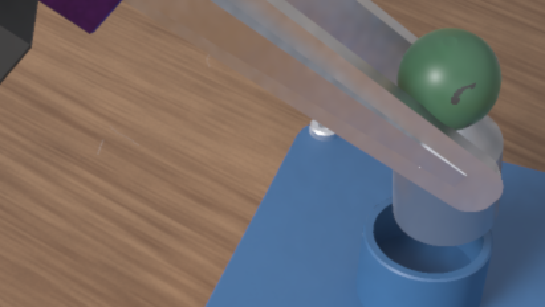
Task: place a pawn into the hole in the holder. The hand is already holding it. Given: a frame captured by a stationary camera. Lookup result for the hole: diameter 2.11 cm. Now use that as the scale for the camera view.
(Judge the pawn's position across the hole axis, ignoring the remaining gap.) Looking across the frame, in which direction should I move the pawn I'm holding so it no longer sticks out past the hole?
To the left.

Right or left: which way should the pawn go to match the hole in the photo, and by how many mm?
Left, 2 mm

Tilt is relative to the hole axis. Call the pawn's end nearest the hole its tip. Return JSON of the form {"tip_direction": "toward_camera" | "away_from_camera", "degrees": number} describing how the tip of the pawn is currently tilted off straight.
{"tip_direction": "away_from_camera", "degrees": 6}

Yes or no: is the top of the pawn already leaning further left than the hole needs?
yes
